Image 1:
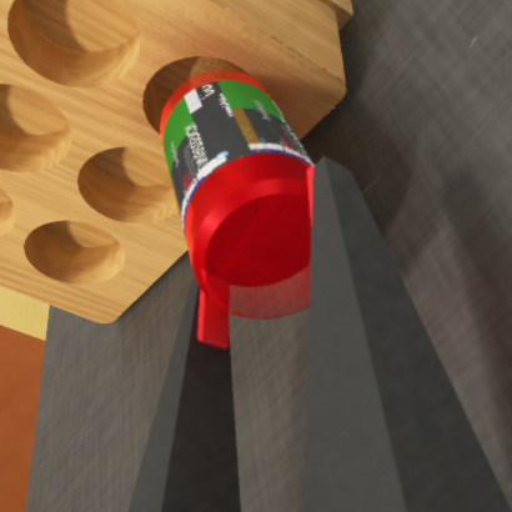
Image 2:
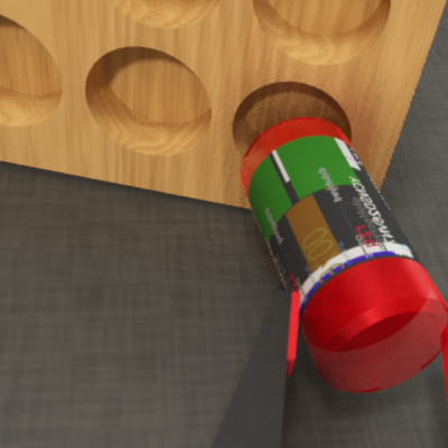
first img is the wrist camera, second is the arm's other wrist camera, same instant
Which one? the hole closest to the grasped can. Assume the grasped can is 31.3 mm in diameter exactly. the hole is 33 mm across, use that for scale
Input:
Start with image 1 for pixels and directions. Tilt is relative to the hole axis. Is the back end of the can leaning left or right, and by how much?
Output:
Right, 10°
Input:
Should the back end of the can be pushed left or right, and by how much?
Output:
Left, 10°
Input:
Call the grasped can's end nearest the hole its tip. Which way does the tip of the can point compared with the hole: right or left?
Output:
Left
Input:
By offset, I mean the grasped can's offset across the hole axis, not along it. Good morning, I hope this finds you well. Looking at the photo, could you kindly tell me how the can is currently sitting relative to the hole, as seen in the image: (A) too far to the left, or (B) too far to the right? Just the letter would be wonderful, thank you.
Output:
B
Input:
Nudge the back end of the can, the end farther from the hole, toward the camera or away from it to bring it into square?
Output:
Away from it
